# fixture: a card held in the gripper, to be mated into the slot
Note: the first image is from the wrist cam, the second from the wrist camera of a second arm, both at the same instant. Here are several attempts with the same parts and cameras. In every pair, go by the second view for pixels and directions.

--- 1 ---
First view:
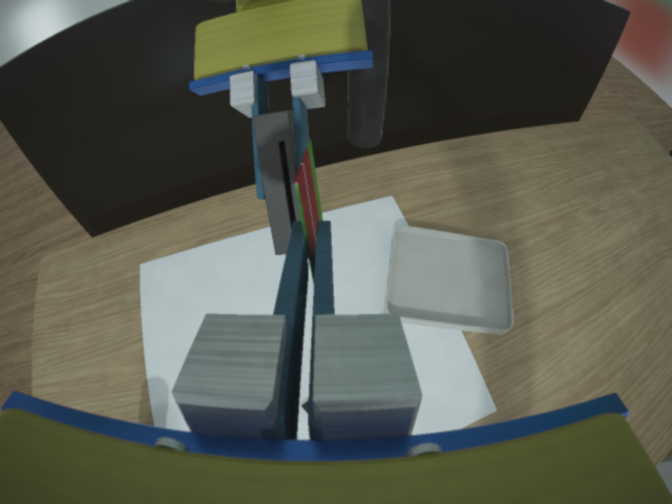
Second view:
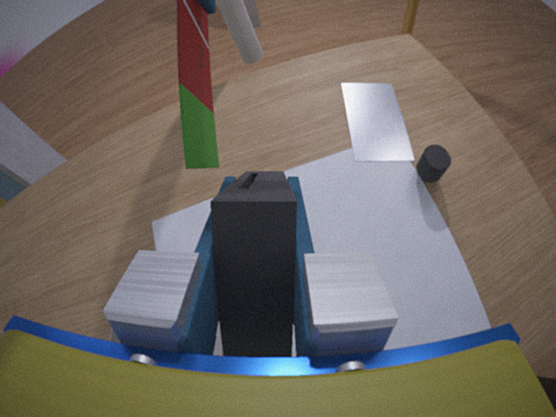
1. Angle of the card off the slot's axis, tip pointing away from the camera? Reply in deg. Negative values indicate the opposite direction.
-4
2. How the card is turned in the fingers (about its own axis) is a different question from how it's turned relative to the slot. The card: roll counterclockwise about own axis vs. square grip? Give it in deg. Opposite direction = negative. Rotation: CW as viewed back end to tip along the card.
+8
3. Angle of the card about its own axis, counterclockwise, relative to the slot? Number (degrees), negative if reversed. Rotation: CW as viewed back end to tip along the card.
+1
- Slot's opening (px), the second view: (250,178)

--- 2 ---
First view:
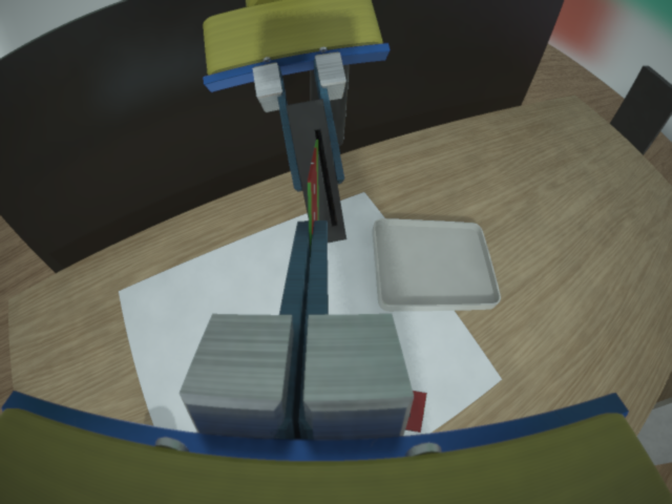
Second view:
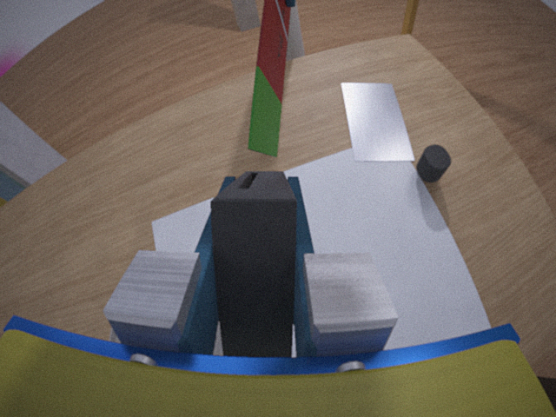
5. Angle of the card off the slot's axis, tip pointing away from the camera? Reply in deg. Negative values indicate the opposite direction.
-3
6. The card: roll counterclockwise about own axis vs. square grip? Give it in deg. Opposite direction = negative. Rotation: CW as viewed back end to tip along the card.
0
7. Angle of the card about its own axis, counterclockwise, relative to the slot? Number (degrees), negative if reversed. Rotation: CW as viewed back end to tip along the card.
-9
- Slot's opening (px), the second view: (250,178)

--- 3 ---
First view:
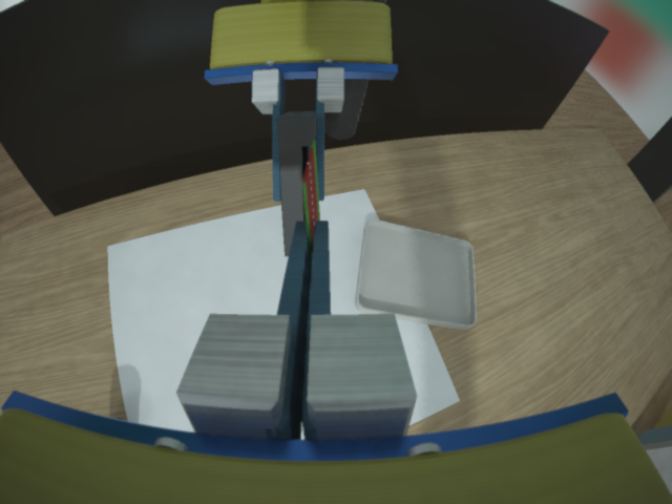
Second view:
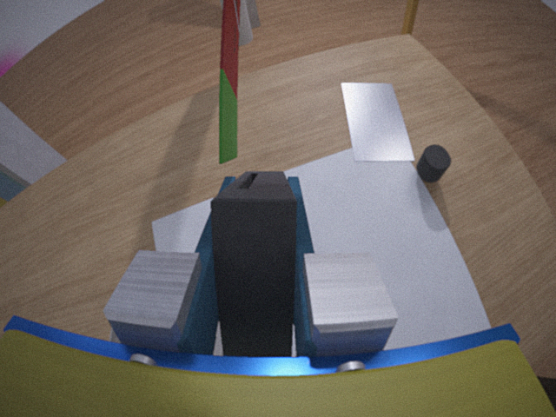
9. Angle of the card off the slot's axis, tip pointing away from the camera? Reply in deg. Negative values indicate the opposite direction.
0
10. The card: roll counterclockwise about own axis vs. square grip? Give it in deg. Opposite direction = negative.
+3
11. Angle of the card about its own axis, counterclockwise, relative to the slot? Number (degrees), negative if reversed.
+3
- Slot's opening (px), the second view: (250,178)

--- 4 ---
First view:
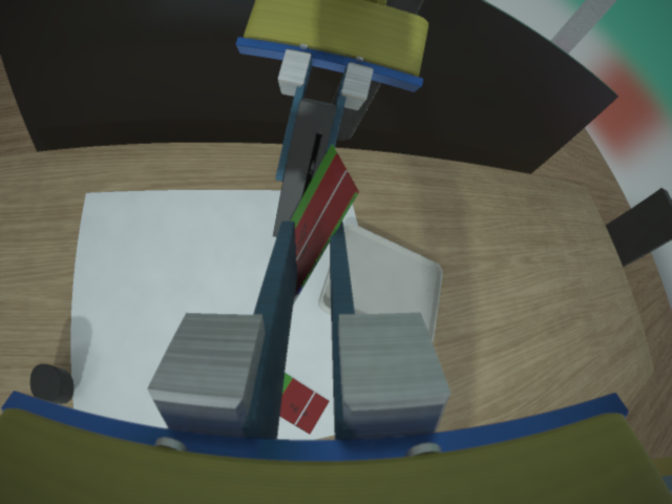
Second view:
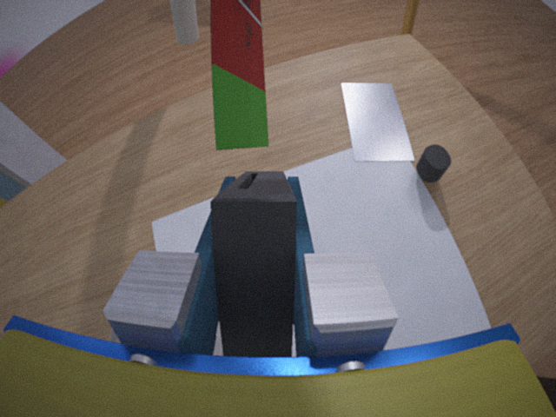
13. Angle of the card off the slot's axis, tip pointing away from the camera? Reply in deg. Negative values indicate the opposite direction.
0
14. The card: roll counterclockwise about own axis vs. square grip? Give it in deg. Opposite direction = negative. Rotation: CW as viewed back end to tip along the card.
-29
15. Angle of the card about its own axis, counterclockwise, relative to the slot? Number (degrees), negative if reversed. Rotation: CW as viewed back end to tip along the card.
-15
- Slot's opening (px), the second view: (250,178)

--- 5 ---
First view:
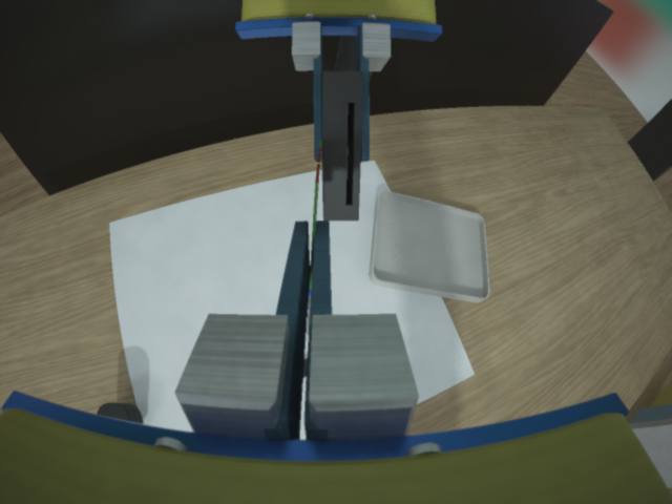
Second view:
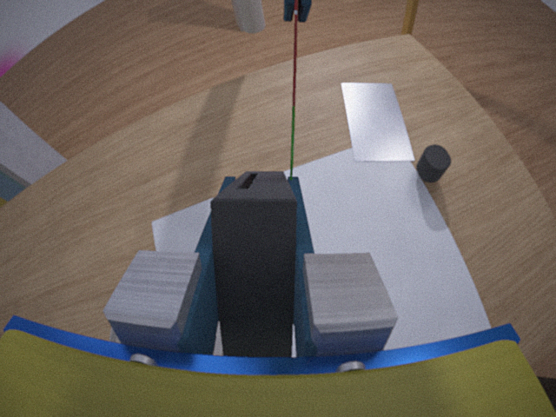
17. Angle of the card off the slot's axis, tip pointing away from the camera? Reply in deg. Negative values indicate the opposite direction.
+4
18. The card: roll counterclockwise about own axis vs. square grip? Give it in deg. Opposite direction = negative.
-4
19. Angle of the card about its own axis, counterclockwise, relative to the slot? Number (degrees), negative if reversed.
-4
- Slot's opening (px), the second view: (250,178)

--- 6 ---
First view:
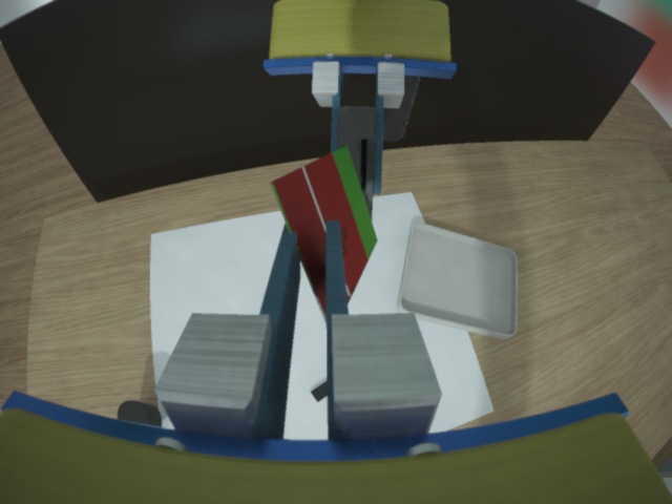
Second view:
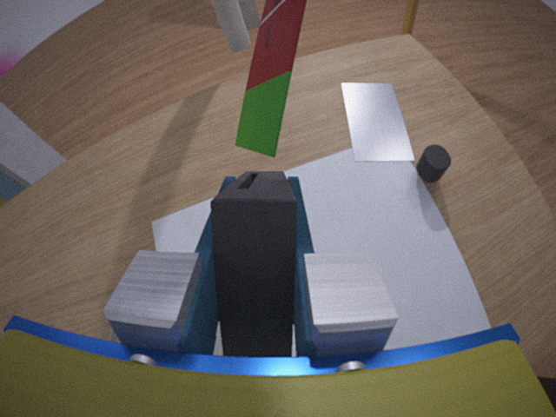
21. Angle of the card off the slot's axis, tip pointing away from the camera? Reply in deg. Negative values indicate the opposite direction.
+2
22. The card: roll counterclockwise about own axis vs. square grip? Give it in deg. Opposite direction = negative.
+20
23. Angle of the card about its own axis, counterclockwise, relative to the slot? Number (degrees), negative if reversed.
+20
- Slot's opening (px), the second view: (250,178)
